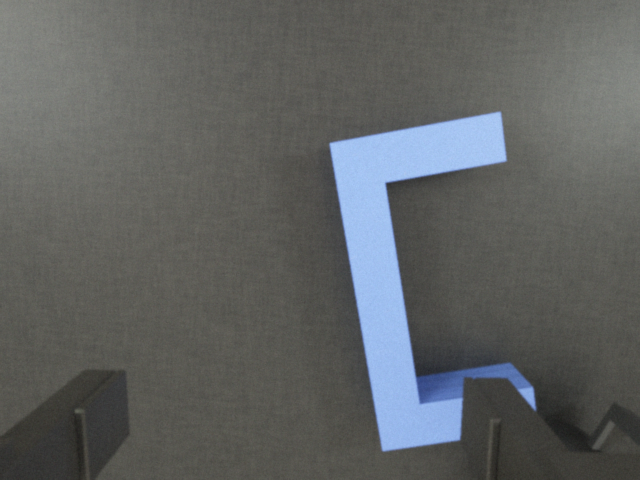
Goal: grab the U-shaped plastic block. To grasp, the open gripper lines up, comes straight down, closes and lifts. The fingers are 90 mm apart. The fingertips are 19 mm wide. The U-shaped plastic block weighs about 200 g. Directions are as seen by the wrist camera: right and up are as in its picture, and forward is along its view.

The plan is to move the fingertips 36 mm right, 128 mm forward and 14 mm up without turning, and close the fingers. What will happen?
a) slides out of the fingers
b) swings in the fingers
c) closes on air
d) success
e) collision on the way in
d

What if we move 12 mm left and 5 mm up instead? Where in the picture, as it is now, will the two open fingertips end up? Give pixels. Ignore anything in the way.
(85, 385) and (416, 392)
